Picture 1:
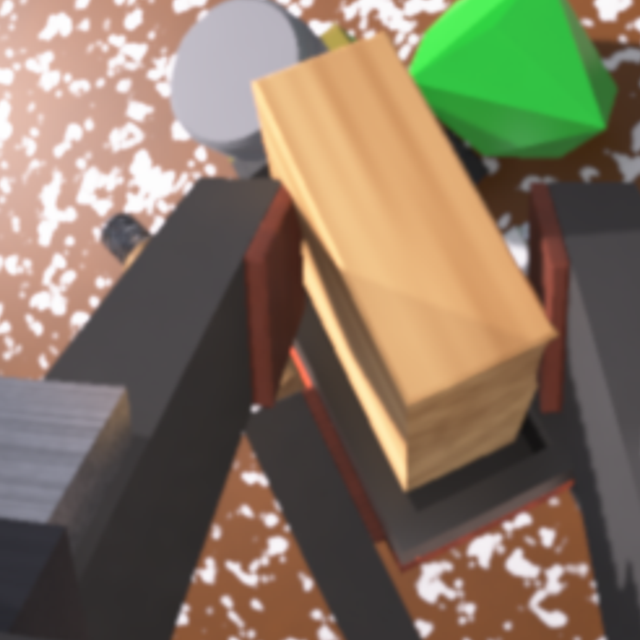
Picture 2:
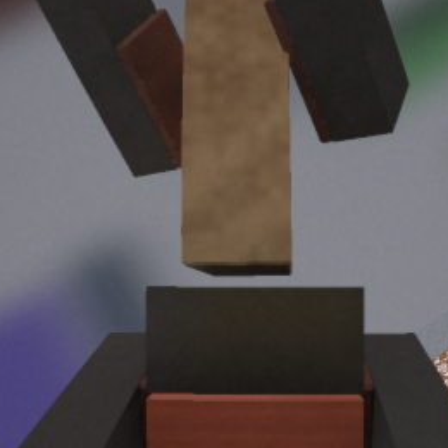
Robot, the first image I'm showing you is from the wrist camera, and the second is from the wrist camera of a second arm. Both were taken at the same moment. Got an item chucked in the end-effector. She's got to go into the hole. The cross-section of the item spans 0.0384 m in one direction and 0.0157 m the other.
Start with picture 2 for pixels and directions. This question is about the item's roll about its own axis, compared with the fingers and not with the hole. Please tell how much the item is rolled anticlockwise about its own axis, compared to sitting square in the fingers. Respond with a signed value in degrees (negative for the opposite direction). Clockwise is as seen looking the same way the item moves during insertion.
27

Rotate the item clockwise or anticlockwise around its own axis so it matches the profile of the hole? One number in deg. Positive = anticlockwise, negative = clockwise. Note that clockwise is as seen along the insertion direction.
1

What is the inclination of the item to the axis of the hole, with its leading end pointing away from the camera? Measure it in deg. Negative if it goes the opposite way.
0
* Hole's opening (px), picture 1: (413, 344)
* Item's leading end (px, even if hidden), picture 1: (396, 344)
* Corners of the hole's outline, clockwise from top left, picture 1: (283, 247), (410, 193), (553, 444), (416, 512)
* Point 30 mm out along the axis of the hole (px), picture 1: (418, 259)
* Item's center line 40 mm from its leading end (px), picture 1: (395, 220)
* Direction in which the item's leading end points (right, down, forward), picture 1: [-0.03, 0.54, 0.84]
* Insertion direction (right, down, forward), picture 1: [-0.04, 0.55, 0.83]
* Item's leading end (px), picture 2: (245, 271)
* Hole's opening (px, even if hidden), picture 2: (260, 292)
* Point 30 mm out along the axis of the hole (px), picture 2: (261, 119)
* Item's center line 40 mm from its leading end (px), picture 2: (244, 47)
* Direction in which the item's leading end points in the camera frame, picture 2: [0.01, 1.00, -0.06]
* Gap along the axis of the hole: 3.5 mm
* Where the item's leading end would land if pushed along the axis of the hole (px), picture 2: (245, 292)
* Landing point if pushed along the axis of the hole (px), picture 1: (396, 352)
